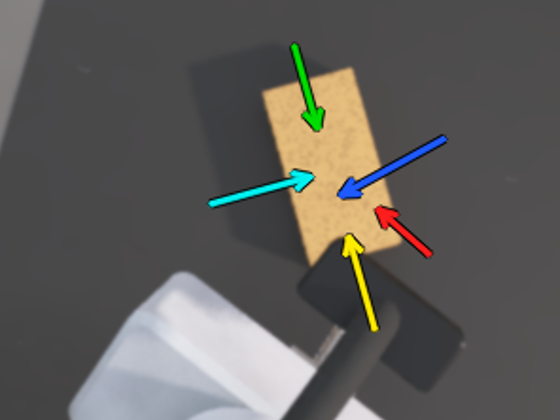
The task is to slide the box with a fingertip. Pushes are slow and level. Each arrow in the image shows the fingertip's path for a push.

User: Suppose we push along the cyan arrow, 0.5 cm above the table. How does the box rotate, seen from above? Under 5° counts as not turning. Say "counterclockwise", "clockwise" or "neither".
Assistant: neither

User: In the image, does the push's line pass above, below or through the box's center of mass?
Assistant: Through it

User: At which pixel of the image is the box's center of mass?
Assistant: (330, 169)

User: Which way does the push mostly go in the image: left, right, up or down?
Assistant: right

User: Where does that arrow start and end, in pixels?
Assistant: From (211, 203) to (310, 176)
